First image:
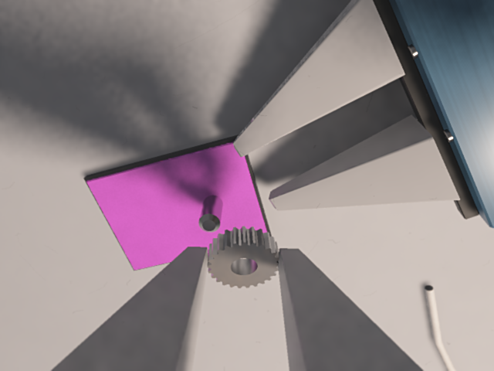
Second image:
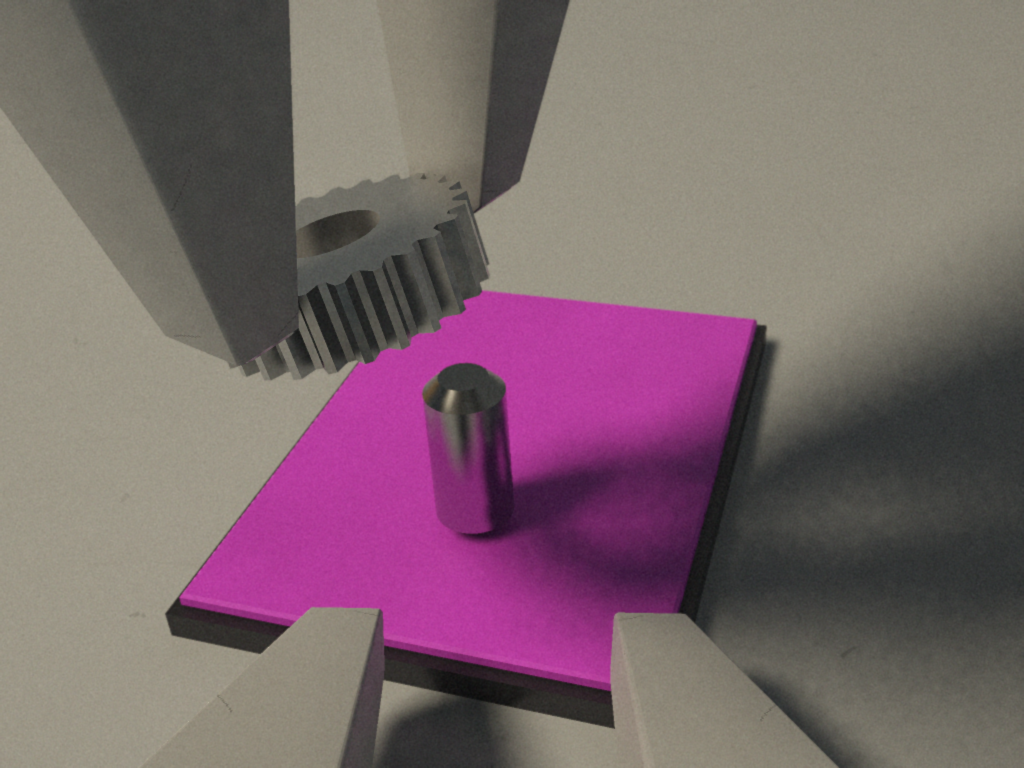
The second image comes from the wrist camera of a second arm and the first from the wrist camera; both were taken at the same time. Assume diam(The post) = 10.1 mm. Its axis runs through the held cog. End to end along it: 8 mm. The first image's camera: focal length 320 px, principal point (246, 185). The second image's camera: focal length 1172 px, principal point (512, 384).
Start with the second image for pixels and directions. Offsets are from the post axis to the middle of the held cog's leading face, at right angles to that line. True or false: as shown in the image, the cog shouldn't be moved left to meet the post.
True
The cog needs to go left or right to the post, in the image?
Right
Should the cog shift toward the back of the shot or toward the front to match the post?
Toward the back
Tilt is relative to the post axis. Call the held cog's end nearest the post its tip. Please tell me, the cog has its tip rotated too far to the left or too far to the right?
Too far to the right.
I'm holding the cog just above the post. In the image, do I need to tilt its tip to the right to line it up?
No
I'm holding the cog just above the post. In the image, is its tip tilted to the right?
Yes
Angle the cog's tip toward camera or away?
away
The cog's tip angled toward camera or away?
toward
